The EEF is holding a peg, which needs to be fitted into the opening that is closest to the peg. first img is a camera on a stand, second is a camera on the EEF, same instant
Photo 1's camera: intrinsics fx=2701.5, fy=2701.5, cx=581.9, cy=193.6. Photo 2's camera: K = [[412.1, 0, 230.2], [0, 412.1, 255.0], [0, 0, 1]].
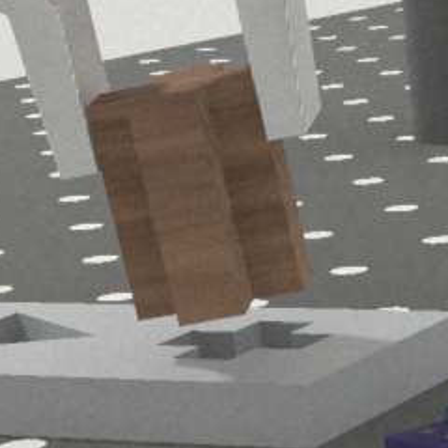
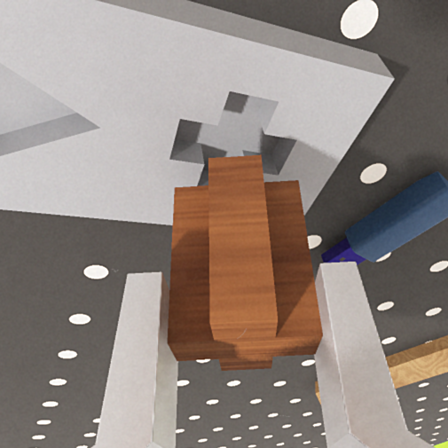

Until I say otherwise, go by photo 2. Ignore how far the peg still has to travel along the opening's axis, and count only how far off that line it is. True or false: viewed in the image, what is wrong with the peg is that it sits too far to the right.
False

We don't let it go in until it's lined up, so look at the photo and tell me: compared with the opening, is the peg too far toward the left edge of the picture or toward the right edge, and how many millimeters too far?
Toward the left edge, 2 mm

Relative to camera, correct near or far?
Near

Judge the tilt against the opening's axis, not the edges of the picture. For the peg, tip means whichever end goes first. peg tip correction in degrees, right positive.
-8

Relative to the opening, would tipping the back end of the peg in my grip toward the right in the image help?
Yes

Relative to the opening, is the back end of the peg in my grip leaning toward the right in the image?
No

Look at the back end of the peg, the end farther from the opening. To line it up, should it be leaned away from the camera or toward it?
Toward it

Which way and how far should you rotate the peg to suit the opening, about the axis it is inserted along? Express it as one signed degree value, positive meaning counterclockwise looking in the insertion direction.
-21°
